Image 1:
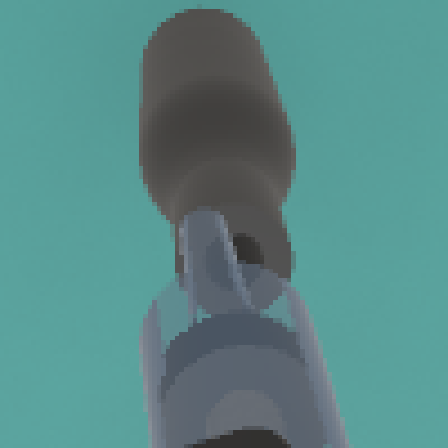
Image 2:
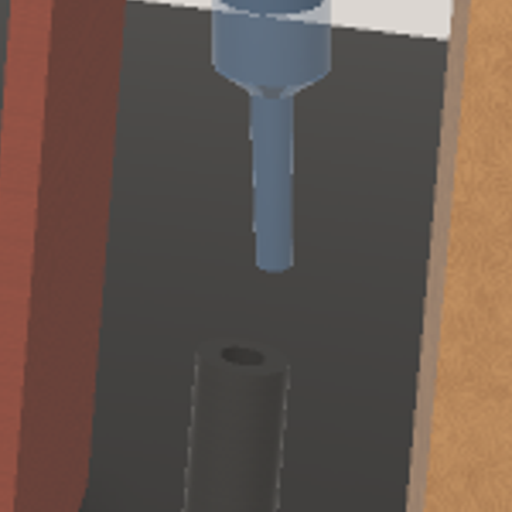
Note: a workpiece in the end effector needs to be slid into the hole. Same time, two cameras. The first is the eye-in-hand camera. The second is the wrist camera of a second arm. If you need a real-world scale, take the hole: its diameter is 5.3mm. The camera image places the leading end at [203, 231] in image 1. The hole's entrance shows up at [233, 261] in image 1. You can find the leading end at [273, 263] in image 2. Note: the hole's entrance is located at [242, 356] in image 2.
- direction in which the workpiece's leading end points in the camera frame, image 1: [-0.06, -0.41, 0.91]
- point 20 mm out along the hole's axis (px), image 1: [242, 318]
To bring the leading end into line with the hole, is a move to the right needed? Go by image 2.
no
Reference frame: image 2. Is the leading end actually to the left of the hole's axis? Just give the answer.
no
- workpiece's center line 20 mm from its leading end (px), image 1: [222, 321]
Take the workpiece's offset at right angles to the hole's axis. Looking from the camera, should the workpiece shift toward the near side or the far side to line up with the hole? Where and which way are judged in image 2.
Near side
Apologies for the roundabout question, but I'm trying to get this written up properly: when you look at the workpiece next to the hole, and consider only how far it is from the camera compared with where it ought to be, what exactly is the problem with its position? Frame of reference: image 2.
It's too far from the camera
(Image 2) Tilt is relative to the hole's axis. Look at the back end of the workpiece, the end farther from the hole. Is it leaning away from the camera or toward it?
Toward it
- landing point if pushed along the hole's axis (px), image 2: [266, 343]
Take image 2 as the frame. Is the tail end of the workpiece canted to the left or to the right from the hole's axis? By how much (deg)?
5.0° left
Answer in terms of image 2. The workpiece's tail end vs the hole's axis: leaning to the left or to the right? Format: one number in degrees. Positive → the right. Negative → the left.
-5.0
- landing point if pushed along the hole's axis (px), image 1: [201, 207]
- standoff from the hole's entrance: 10 mm
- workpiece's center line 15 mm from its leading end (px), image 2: [272, 141]
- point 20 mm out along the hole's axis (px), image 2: [257, 186]
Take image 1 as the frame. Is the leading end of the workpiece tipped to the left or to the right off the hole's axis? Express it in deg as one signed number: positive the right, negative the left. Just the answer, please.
-2.9
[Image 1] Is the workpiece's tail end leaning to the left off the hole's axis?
no
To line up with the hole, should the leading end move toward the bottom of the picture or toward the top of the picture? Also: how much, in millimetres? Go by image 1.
5 mm down
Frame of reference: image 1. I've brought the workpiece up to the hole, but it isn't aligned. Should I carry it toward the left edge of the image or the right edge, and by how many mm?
The right edge, 3 mm
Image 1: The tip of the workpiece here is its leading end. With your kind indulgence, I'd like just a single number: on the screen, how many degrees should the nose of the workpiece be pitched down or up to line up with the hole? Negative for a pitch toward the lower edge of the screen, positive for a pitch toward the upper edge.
-7.7°
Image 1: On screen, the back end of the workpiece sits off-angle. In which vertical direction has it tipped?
Down
